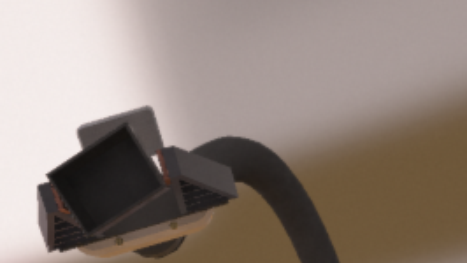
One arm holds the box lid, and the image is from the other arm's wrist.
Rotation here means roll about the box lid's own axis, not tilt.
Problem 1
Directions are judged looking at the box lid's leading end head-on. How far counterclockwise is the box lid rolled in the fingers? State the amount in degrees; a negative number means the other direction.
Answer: +15

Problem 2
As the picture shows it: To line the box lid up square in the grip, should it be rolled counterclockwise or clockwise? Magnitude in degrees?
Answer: 15° clockwise
